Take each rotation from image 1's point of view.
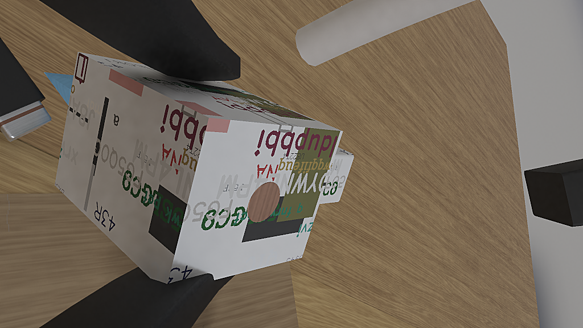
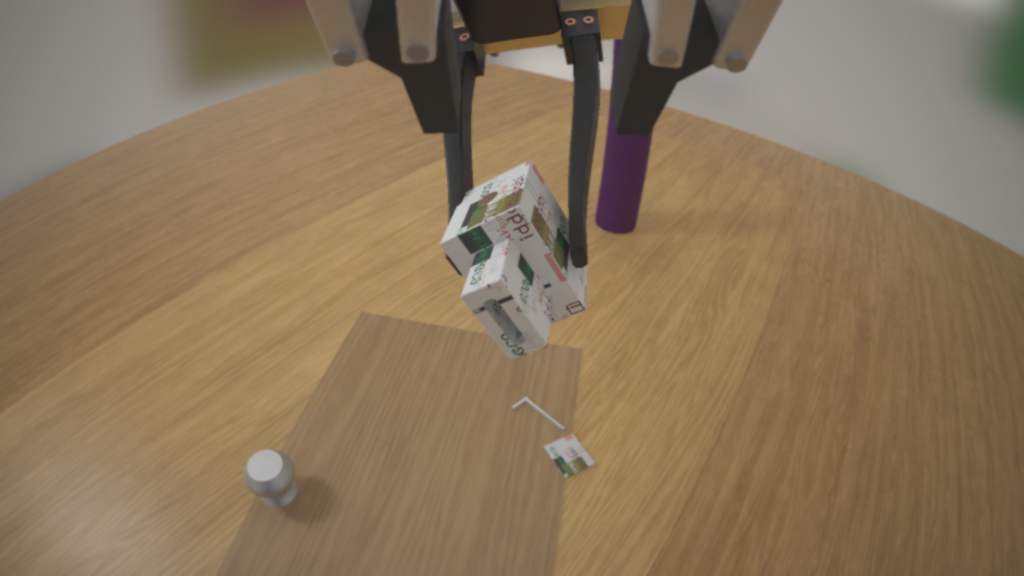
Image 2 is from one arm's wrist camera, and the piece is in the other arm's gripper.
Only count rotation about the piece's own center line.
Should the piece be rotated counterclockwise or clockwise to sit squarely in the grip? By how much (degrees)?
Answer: Counterclockwise, 21 degrees
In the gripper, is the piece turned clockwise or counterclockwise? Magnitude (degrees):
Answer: Clockwise, 21 degrees
